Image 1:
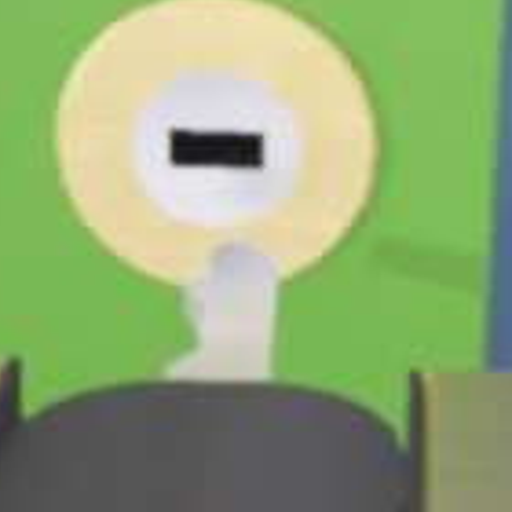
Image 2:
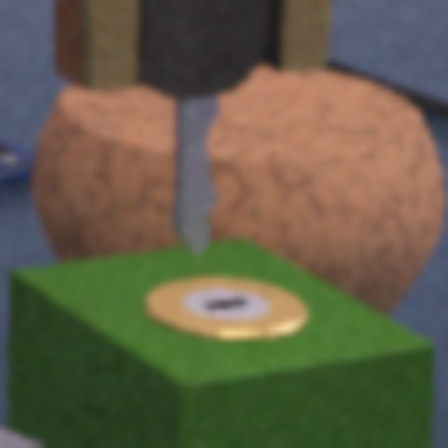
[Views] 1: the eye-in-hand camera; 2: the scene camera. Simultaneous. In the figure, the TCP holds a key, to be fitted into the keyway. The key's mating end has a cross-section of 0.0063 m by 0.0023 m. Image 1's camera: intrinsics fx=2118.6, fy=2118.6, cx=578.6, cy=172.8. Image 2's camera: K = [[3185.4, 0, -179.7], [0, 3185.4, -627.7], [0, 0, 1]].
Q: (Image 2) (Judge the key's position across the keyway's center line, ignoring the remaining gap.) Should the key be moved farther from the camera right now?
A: No

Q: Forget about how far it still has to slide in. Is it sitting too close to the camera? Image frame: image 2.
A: No

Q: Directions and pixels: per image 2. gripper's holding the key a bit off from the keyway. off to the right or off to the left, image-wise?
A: to the left
